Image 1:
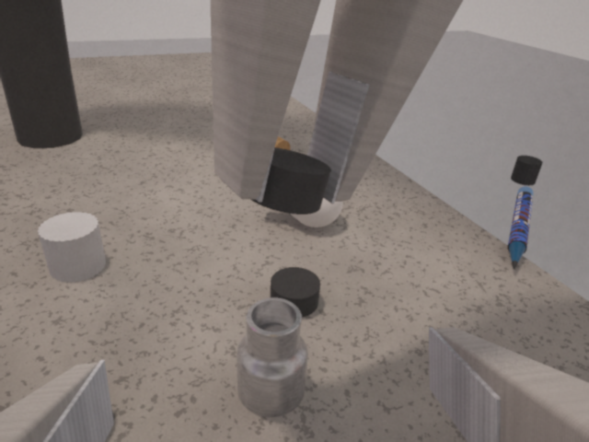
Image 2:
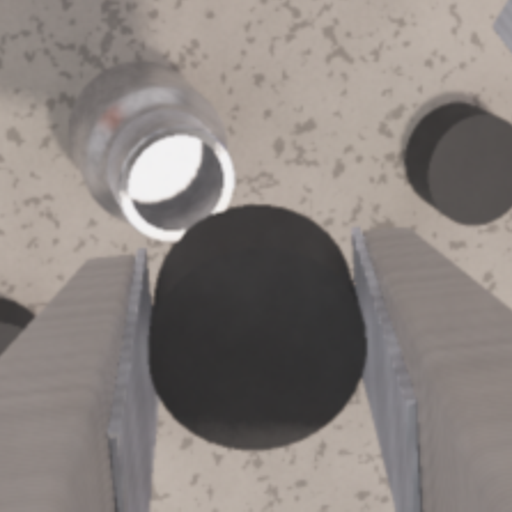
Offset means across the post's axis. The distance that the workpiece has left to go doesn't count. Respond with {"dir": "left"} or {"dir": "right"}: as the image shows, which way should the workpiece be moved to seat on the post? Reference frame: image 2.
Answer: {"dir": "right"}
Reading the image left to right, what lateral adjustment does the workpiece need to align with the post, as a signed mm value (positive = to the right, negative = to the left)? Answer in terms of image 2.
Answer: +0.8 mm
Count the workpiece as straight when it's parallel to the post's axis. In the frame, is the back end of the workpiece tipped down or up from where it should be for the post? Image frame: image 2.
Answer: down
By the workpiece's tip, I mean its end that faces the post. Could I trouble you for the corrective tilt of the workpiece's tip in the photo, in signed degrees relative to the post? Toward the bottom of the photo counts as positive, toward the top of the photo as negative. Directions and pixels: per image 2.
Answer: +4°
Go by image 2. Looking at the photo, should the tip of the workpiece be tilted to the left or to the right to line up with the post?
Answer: To the left.
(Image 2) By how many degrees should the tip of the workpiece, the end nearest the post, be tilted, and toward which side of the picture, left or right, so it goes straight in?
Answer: 14° to the left
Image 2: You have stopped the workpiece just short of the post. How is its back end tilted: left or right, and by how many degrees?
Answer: Left, 14°
